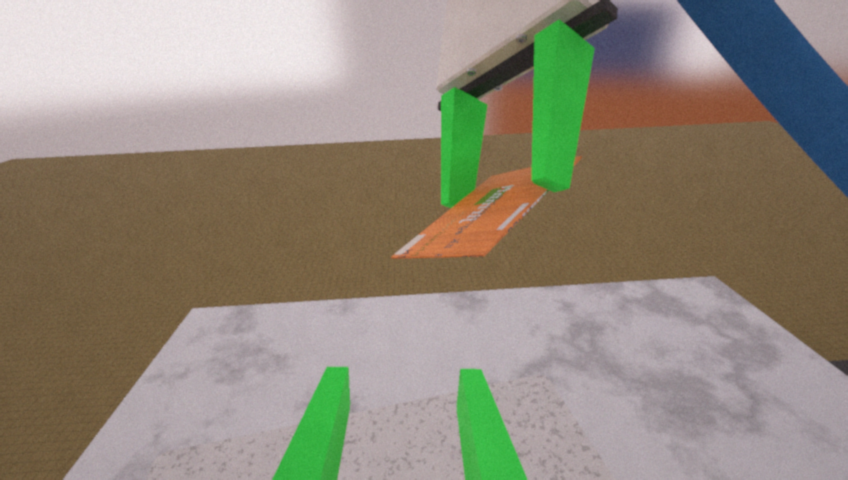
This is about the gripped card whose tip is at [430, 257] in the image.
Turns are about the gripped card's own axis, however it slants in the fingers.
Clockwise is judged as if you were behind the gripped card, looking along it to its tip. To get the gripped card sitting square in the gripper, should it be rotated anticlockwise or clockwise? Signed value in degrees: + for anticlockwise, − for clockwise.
-5
